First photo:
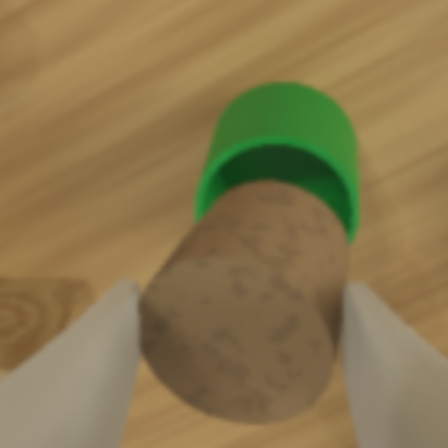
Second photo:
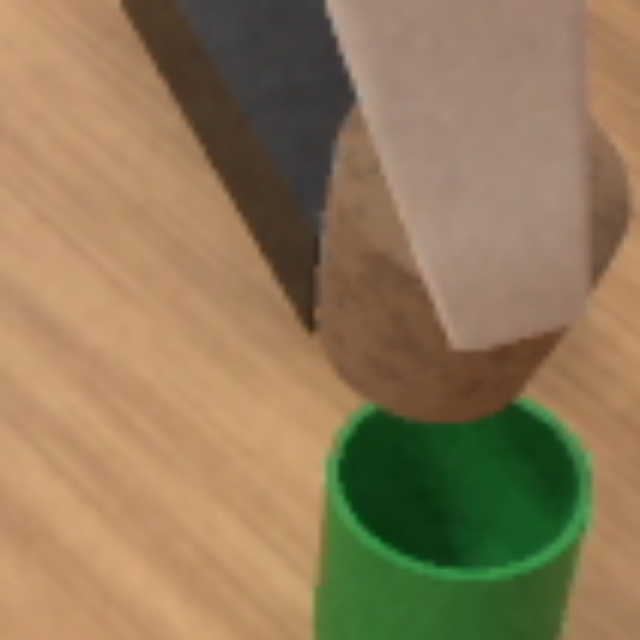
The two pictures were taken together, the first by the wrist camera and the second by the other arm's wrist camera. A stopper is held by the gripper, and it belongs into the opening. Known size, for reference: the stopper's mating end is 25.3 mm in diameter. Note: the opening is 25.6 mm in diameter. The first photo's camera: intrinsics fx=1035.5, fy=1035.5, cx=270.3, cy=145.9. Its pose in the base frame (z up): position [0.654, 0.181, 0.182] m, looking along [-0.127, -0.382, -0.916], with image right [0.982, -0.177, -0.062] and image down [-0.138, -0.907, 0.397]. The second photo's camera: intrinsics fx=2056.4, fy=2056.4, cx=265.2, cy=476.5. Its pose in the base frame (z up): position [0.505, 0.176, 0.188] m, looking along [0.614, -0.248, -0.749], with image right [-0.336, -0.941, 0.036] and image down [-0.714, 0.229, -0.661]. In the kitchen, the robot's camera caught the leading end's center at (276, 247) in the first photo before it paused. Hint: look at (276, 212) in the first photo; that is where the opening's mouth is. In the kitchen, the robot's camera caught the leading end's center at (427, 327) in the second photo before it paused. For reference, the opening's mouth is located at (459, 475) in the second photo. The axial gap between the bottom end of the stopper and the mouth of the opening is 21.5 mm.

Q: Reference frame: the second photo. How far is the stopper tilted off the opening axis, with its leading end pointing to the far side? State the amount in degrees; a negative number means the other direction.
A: 9
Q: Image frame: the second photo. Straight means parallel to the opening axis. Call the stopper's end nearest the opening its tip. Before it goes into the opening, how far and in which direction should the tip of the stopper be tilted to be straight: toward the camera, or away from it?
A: 9° toward the camera
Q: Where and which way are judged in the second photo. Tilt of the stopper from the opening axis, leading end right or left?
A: left
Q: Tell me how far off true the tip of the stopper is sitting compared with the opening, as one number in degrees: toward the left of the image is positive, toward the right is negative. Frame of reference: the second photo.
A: 8°
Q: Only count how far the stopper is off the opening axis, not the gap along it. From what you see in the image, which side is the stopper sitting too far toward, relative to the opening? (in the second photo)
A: The left
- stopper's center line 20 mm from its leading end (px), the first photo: (238, 330)
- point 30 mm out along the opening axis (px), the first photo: (264, 308)
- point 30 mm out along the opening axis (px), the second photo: (493, 265)
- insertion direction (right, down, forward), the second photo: [-0.04, 0.66, 0.75]
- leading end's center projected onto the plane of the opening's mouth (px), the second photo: (408, 472)
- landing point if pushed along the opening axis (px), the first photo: (283, 184)
